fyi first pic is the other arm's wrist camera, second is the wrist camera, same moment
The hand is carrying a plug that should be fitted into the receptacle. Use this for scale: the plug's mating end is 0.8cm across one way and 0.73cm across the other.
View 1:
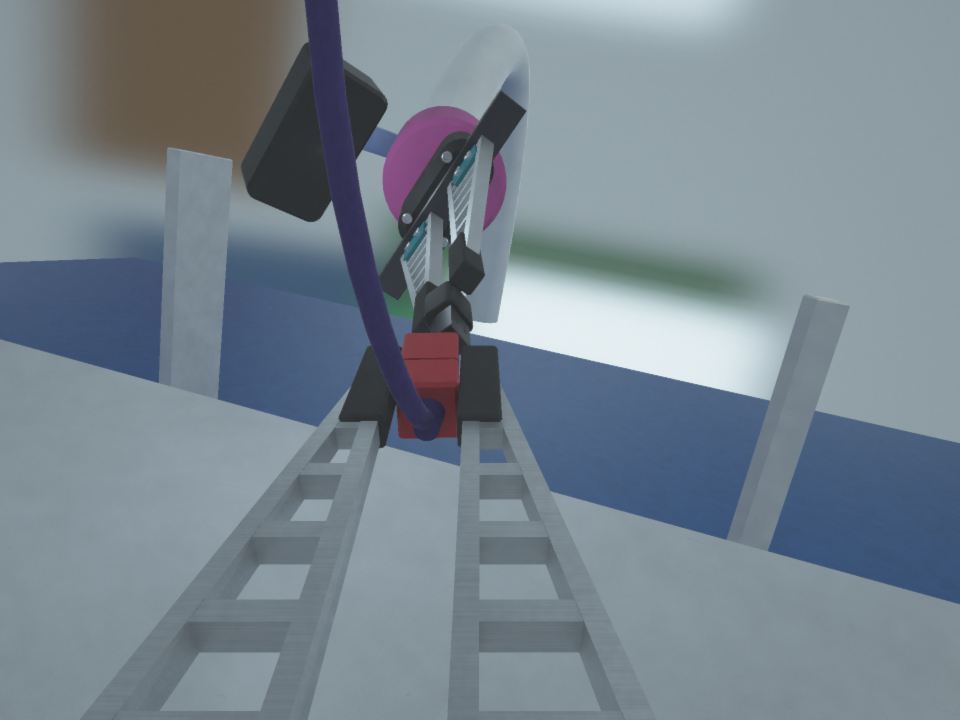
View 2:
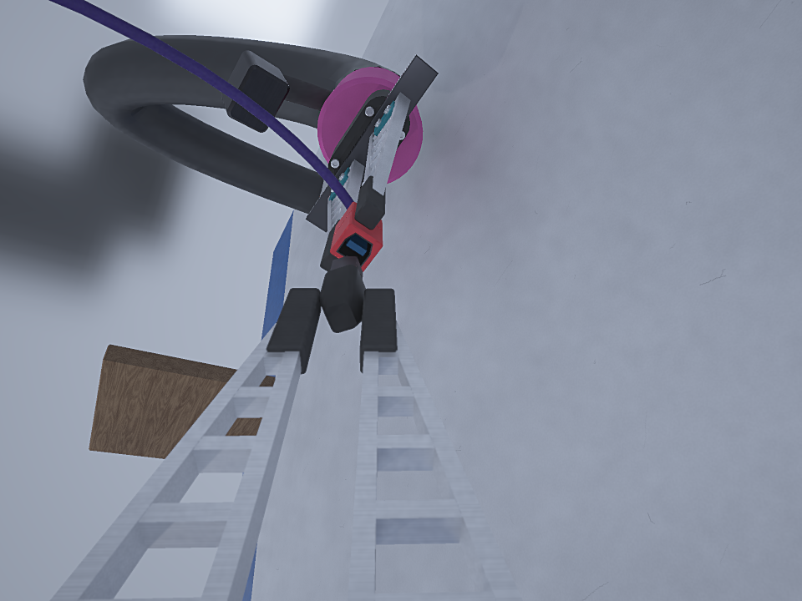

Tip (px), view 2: [348, 267]
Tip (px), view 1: [449, 344]
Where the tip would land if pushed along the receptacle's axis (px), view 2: [350, 258]
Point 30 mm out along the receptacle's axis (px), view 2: [351, 292]
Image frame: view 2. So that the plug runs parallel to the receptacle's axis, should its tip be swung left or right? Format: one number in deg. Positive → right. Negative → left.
-1
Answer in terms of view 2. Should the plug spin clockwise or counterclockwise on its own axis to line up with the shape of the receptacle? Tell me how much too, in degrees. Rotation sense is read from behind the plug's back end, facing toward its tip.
36° counterclockwise
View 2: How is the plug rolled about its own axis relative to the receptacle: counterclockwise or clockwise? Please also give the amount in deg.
36° clockwise
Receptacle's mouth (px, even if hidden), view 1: [432, 357]
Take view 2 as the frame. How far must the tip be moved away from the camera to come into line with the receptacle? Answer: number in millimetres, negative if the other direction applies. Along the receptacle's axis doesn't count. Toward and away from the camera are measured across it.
-3.4
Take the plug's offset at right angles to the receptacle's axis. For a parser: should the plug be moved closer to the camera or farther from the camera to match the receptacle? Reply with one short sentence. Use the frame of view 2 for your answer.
It should be moved closer to the camera.
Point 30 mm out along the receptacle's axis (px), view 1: [436, 309]
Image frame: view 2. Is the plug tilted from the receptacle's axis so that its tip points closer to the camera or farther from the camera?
Farther
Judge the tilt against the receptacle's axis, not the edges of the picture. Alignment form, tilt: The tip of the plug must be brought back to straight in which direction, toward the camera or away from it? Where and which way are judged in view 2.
The tip must be brought back 2° toward the camera.
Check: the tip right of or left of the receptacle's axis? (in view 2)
Left
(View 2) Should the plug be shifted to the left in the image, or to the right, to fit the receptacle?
It should be shifted to the right.
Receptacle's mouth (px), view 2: [356, 249]
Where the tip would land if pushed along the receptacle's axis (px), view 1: [448, 357]
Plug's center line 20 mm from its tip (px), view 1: [448, 311]
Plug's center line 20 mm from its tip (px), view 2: [344, 296]
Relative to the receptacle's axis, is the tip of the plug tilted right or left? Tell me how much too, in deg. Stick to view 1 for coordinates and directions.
1° right
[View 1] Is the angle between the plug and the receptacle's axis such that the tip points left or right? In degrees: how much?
1° right
